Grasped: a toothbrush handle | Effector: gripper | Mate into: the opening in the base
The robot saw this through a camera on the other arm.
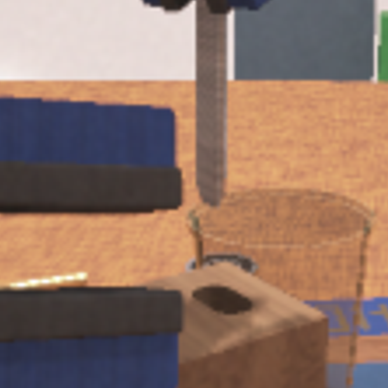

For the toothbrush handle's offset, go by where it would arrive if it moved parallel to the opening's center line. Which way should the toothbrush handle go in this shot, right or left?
It should go right.
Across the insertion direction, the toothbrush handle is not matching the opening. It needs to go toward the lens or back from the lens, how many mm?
Toward the lens, 4.7 mm.
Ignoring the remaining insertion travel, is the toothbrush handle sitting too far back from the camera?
Yes.
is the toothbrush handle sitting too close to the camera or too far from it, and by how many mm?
too far from the camera, 4.7 mm
